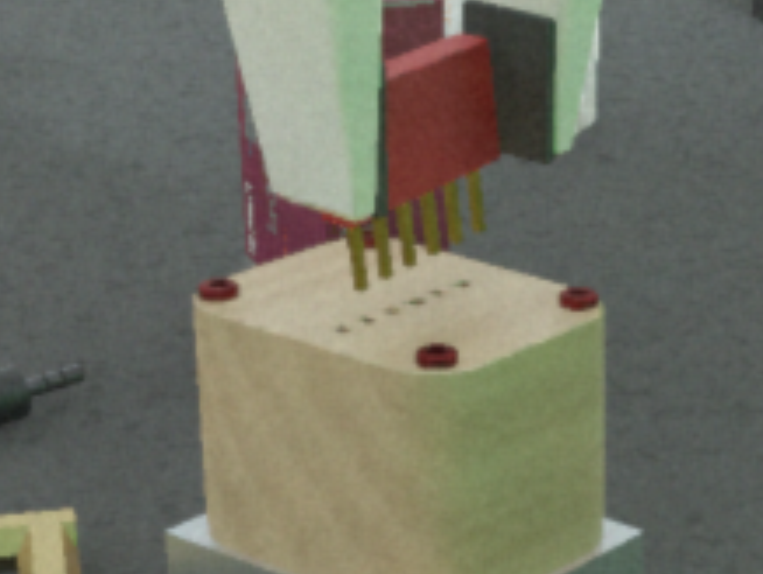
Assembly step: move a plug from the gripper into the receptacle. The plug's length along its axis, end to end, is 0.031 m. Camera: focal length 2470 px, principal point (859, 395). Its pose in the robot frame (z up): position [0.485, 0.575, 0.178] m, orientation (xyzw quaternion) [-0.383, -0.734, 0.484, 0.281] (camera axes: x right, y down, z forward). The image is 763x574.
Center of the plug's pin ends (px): (422, 259)
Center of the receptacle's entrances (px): (404, 305)
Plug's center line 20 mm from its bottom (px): (407, 133)
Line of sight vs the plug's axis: 67.2 degrees
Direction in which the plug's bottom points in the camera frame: [0.03, 0.89, 0.45]
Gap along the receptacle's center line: 4.8 mm
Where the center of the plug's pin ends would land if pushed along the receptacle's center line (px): (422, 289)
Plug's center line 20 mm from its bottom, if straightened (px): (418, 130)
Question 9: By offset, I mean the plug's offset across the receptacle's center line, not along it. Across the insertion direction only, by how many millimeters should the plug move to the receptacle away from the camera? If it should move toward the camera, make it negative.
-7.1 mm
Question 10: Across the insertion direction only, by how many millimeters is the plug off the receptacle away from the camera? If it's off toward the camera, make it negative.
+7.1 mm
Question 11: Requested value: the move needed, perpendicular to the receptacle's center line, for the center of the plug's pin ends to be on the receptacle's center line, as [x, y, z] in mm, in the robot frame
[7.1, 2.9, 0.0]
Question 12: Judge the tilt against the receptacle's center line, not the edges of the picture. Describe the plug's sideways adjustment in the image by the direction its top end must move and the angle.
Right, 4.8°
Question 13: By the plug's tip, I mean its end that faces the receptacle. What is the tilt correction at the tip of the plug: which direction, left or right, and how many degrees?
Left, 4.8°
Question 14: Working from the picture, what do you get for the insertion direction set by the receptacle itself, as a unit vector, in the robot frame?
[0.00, 0.00, -1.00]
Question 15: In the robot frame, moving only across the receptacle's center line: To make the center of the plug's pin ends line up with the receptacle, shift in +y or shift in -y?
+y
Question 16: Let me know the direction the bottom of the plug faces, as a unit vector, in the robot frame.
[-0.11, 0.01, -0.99]
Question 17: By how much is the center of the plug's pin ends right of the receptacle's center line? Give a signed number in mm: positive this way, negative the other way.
2.8
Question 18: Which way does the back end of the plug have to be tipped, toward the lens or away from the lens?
Away from the lens
